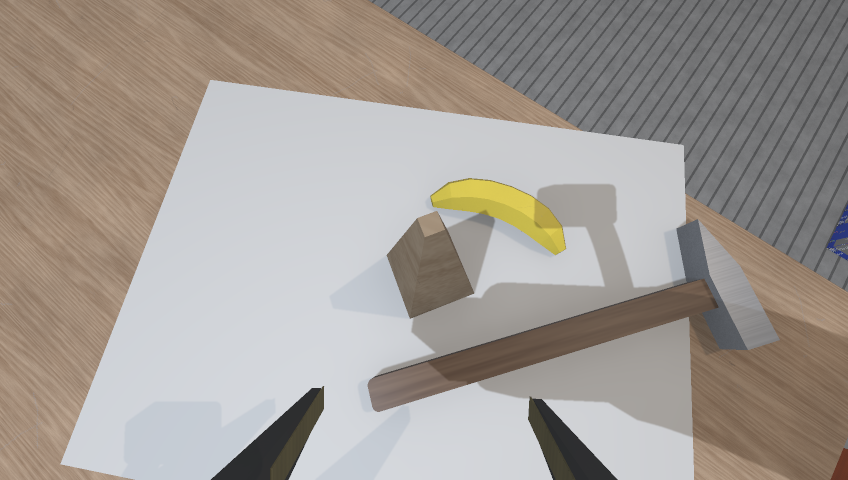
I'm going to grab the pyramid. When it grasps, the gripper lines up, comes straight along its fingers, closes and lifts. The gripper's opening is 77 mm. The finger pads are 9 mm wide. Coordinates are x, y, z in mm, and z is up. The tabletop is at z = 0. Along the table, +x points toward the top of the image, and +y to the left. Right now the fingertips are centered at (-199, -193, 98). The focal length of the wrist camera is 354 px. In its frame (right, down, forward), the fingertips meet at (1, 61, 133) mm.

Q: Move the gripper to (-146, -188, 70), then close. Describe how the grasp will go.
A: It slips out as the fingers close.

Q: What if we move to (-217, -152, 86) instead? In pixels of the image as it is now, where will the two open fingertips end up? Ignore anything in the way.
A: (227, 439) and (420, 449)

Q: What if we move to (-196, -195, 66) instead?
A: (347, 378) and (513, 386)

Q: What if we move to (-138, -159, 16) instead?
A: (314, 274) and (433, 279)

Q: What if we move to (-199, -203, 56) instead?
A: (368, 384) and (526, 391)
